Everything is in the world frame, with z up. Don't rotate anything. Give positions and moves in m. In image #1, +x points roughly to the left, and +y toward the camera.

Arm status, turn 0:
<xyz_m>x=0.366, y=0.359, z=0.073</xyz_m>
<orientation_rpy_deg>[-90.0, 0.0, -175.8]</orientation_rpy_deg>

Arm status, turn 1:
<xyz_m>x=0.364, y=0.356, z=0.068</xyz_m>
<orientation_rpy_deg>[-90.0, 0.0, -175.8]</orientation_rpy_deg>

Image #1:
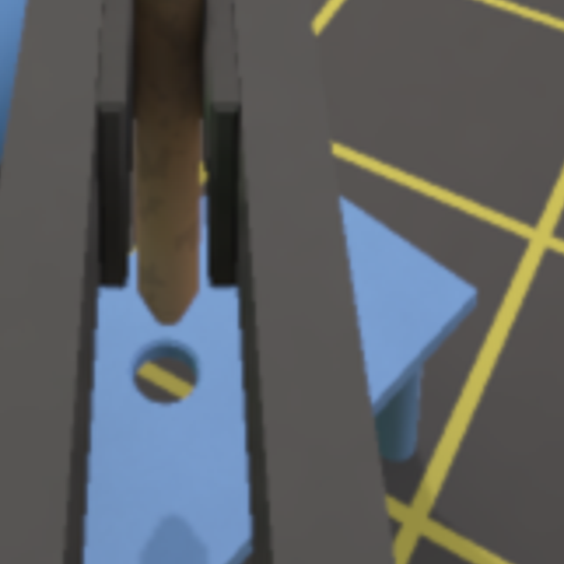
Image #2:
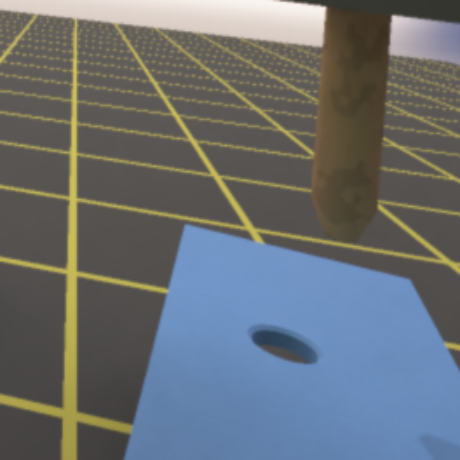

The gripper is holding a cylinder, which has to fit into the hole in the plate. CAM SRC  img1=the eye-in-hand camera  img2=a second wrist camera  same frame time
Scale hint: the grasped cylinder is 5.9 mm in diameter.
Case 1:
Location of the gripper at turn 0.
x=0.366, y=0.359, z=0.073
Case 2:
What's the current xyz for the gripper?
x=0.364, y=0.356, z=0.068
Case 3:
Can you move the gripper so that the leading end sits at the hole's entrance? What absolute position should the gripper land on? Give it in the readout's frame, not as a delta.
x=0.365, y=0.351, z=0.054
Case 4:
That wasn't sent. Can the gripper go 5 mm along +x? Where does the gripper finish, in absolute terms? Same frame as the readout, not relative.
x=0.369, y=0.356, z=0.068
